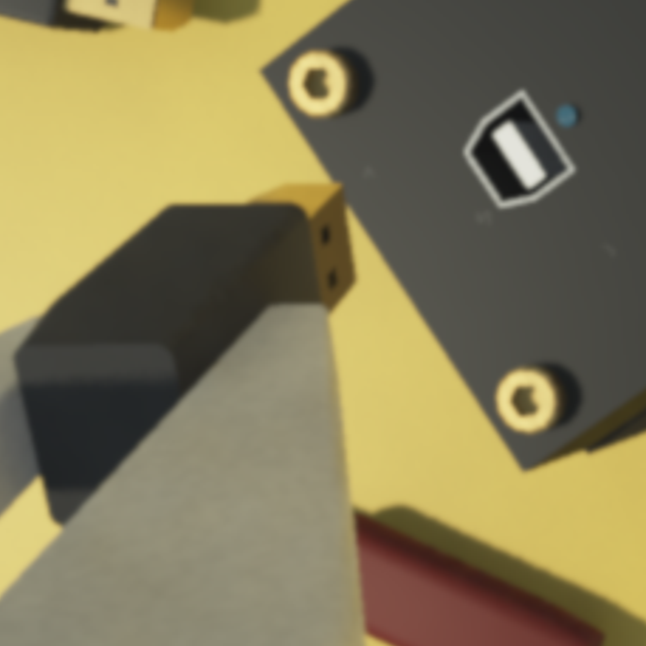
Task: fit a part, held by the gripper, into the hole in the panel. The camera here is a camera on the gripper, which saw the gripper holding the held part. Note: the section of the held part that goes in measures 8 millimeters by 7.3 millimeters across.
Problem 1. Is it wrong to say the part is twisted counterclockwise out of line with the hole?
Yes
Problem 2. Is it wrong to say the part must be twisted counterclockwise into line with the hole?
No
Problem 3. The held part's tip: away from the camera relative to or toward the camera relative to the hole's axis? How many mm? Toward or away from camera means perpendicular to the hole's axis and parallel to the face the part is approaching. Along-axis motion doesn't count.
1.8 mm toward
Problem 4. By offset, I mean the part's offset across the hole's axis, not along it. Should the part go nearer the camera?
No
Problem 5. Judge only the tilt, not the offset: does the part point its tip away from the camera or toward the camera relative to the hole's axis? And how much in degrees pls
11.7 deg away
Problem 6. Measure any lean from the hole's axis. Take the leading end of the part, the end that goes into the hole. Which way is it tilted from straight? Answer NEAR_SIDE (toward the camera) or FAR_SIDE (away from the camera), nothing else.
FAR_SIDE
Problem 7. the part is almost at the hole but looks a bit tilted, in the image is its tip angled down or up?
its tip is angled up.
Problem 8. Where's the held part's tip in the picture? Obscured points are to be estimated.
(303, 232)
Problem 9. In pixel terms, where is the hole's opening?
(515, 155)
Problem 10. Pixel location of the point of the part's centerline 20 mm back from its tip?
(210, 331)
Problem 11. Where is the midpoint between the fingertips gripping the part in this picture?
(201, 341)
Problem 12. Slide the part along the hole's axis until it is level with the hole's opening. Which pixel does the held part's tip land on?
(536, 215)
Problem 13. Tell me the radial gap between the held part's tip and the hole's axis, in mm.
6.3
